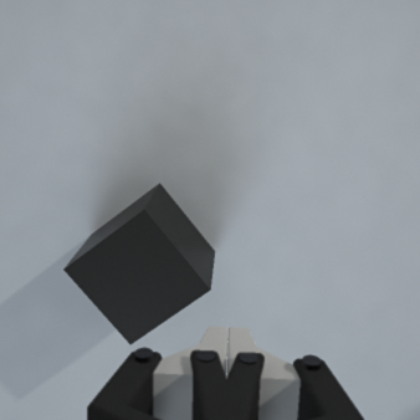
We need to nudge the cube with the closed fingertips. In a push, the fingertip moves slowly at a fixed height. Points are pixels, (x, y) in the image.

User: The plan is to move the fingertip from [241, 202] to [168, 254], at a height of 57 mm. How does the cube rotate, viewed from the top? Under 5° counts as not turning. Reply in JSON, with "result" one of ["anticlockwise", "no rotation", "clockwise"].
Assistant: {"result": "no rotation"}
